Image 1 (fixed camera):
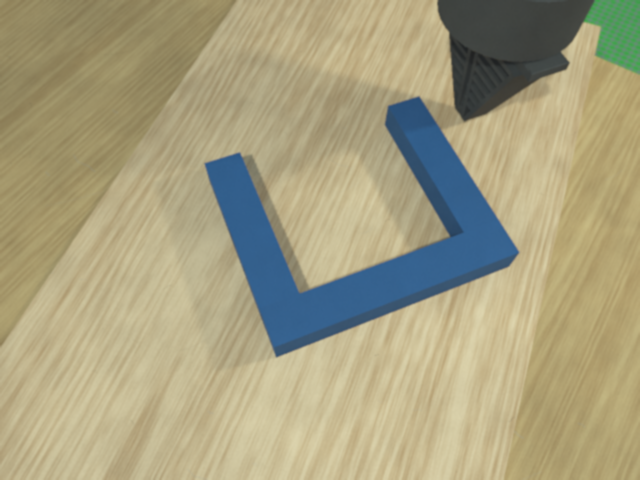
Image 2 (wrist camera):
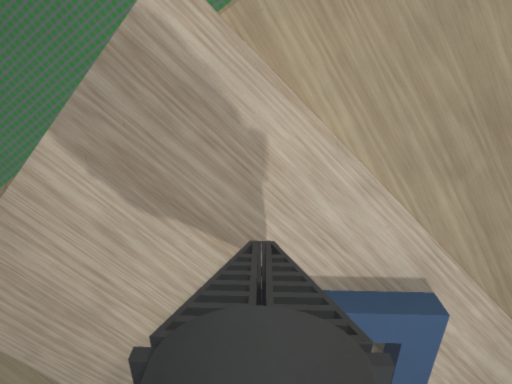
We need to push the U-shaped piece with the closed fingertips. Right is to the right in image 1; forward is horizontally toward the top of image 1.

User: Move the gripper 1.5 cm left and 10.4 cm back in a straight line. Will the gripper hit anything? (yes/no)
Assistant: yes
